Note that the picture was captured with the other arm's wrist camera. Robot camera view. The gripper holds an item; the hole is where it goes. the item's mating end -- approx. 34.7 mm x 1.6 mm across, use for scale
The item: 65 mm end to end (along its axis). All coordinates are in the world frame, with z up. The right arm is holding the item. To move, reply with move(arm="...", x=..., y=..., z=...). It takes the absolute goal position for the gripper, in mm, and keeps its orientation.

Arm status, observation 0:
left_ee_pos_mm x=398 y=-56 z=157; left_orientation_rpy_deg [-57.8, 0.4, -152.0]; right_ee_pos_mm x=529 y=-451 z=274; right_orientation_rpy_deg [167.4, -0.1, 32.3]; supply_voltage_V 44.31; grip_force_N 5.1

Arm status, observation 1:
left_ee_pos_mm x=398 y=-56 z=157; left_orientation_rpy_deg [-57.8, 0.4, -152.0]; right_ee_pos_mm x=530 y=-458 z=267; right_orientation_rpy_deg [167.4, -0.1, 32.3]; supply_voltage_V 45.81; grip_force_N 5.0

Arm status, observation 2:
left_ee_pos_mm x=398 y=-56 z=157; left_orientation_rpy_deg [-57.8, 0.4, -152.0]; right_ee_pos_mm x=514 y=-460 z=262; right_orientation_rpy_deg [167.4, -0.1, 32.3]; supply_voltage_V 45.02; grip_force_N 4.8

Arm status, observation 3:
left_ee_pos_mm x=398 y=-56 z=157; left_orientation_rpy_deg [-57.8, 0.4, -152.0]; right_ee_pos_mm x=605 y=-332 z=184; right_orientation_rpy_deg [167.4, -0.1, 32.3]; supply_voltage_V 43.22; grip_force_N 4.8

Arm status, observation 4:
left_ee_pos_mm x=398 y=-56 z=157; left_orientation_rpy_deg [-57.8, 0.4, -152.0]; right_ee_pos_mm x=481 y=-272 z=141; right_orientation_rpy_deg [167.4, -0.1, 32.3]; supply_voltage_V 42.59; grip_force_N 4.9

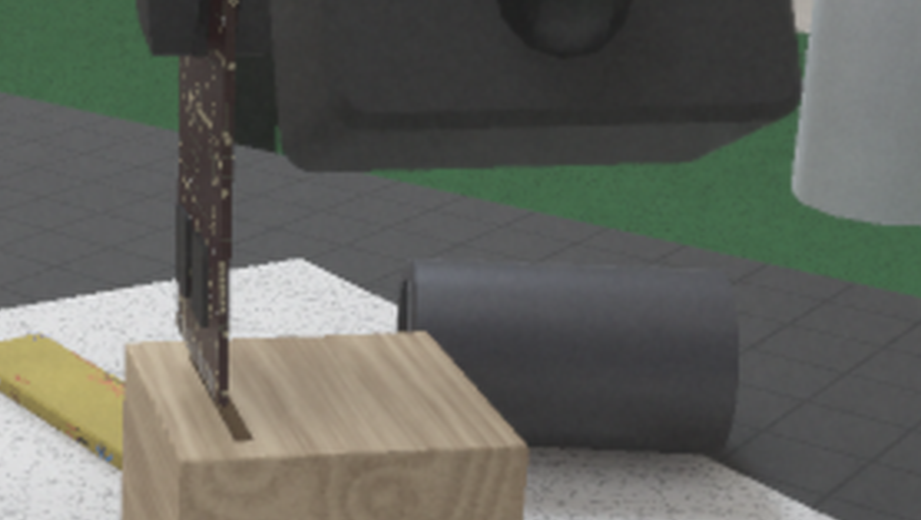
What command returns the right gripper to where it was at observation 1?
move(arm="right", x=530, y=-458, z=267)
